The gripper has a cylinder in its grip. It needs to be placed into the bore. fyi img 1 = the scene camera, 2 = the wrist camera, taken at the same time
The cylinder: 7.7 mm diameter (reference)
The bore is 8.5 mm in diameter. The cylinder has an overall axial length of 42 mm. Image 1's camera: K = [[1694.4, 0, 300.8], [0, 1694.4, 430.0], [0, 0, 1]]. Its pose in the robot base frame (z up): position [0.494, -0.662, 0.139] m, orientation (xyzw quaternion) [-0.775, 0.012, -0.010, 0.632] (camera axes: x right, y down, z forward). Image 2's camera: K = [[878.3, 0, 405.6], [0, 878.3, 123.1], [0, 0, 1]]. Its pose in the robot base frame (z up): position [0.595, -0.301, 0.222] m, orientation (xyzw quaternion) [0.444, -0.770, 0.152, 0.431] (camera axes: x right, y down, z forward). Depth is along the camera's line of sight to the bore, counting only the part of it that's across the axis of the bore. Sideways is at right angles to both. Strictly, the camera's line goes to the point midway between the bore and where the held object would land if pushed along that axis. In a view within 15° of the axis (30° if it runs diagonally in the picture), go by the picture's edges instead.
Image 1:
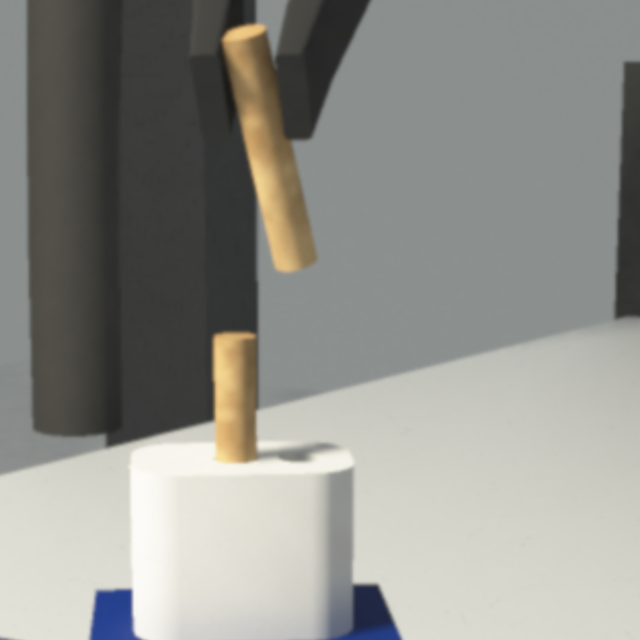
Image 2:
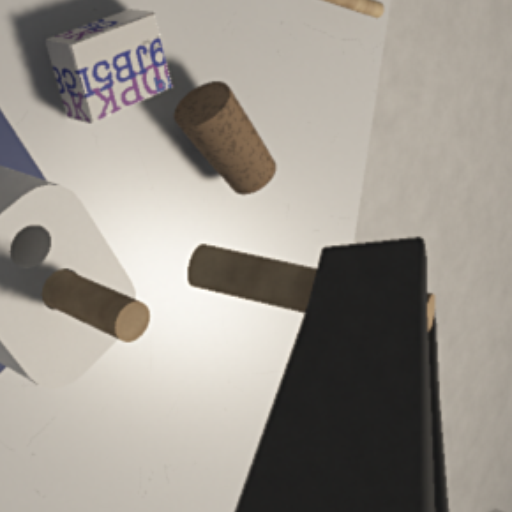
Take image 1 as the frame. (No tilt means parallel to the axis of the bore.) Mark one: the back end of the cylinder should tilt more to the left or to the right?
right

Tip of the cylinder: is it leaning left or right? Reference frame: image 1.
Right.

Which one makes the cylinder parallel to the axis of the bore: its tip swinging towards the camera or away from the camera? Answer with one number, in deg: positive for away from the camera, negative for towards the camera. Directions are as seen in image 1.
-17

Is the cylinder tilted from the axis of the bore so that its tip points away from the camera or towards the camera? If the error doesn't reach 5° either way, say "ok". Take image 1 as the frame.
Away

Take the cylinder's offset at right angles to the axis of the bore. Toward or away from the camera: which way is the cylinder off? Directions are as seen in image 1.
Toward the camera
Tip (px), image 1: (296, 262)
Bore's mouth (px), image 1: (300, 457)
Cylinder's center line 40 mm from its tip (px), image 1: (246, 44)
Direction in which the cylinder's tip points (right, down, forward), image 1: [0.21, 0.86, 0.47]
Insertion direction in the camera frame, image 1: [0.00, 0.98, 0.20]
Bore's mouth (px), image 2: (31, 246)
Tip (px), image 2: (198, 265)
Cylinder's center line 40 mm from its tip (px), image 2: (417, 314)
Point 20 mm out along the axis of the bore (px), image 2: (92, 272)
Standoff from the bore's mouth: 37.8 mm
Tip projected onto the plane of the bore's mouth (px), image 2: (73, 219)
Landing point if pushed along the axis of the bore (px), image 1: (296, 469)

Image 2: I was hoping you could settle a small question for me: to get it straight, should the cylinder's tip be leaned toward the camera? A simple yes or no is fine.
No

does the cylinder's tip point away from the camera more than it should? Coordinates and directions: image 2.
no

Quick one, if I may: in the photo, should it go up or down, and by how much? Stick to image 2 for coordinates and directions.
Down, 7.7 mm

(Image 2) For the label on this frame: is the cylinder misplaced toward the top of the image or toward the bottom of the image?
Top
